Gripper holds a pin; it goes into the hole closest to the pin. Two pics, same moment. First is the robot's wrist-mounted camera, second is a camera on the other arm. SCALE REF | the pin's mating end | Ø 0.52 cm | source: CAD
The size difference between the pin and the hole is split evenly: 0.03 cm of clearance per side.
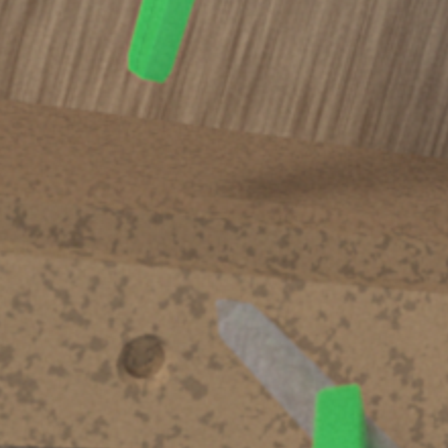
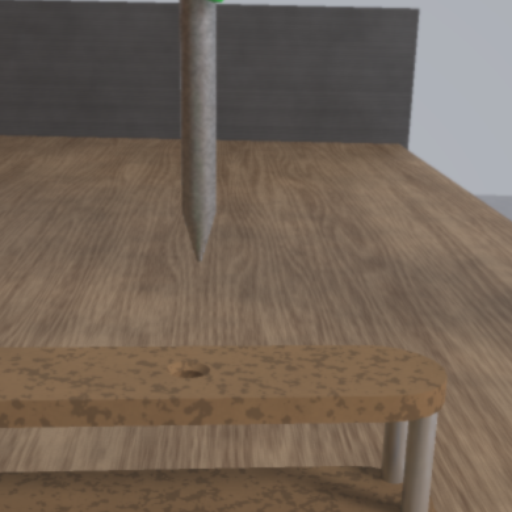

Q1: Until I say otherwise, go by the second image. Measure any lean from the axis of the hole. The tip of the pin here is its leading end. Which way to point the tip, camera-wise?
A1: Toward the camera.

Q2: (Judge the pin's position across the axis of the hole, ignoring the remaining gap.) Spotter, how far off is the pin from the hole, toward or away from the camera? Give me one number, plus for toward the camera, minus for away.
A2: +17.5 mm

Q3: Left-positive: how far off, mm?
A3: -1.7 mm

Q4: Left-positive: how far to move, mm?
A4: 1.7 mm

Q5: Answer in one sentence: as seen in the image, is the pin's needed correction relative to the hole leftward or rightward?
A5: Its needed correction is leftward.
